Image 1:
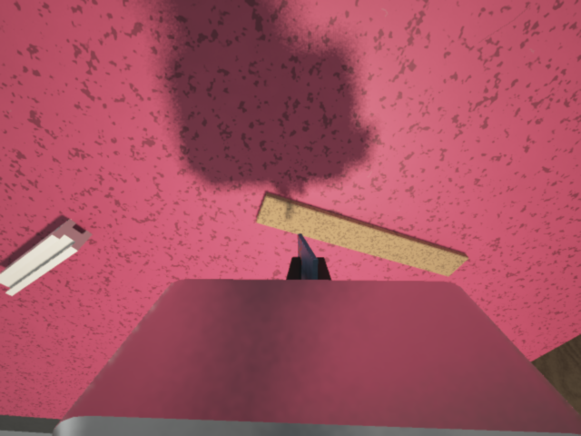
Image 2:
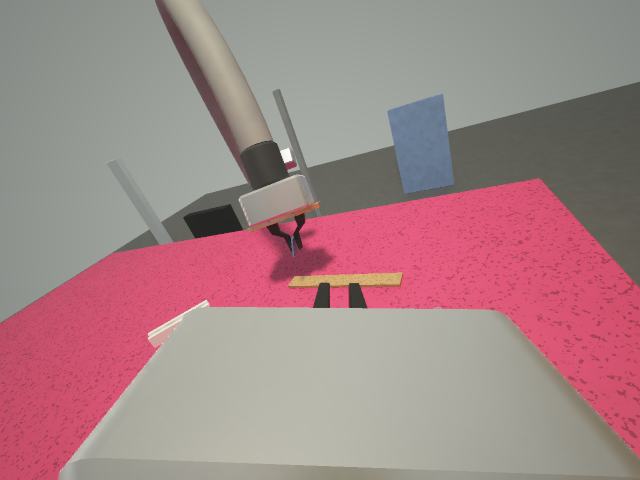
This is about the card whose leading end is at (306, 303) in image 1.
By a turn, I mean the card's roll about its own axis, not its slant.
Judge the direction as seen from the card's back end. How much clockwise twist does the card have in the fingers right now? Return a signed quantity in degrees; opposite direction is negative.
-15.9
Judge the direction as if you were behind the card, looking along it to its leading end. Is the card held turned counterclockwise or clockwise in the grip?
counterclockwise
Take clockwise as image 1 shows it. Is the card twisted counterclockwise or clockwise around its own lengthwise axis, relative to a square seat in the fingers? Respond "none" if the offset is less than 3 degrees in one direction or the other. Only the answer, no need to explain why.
counterclockwise
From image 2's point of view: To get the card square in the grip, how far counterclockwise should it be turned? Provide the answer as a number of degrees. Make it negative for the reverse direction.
15.9
